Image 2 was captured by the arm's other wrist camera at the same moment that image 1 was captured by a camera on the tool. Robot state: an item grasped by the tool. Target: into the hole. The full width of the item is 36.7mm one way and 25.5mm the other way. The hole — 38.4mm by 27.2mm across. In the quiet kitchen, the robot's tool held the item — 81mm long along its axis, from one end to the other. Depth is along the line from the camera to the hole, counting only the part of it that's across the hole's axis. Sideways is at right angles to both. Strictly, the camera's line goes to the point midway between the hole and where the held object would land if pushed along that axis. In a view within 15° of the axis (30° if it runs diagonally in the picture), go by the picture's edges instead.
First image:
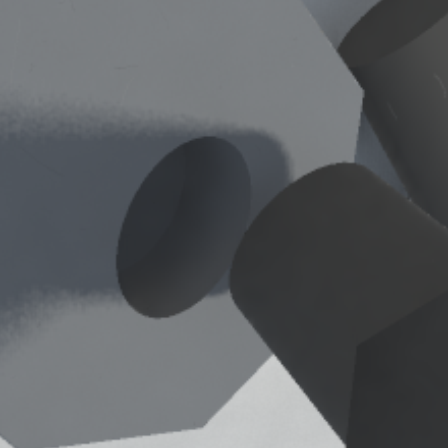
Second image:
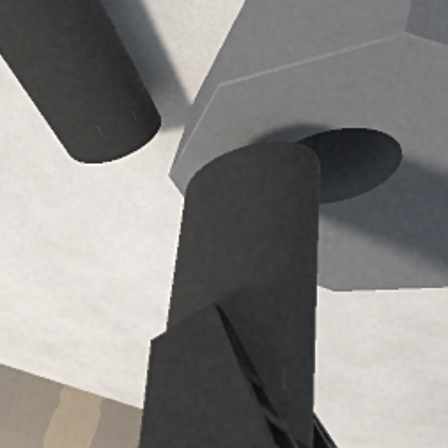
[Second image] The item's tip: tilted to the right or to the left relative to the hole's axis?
left

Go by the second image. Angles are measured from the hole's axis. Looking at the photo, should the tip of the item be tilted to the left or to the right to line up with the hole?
To the right.

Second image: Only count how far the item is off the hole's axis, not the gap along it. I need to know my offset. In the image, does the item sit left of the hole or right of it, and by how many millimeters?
Left of it, 19 mm

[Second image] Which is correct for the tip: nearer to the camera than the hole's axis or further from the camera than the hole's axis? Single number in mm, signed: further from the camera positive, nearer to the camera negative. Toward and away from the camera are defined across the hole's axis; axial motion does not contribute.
-6

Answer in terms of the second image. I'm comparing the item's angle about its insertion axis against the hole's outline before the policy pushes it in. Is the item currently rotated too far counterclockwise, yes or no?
No.

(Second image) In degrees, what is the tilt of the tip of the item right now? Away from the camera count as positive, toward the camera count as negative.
+6.2°

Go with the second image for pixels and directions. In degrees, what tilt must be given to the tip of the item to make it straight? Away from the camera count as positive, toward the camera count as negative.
-6.2°

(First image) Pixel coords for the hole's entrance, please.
(184, 229)

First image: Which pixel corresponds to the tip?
(305, 243)

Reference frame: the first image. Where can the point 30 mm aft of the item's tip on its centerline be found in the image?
(376, 314)

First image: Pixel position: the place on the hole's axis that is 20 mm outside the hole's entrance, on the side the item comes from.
(232, 257)

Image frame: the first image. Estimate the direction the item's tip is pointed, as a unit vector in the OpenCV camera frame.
[-0.24, -0.52, 0.82]

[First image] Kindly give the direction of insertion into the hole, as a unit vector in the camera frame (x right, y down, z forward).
[-0.36, -0.38, 0.85]

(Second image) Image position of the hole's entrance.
(328, 169)

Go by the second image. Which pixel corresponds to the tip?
(248, 182)

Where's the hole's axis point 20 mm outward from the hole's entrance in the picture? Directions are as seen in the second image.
(313, 228)

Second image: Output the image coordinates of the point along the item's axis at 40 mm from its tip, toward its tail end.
(238, 303)

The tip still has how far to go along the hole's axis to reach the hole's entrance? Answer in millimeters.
13 mm

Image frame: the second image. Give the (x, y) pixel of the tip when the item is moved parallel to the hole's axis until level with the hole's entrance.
(260, 144)

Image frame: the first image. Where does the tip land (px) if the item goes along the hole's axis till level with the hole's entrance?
(271, 226)

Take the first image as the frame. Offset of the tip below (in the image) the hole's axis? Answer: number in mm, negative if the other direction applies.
-9

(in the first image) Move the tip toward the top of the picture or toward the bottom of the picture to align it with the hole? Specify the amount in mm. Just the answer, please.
down, 9 mm
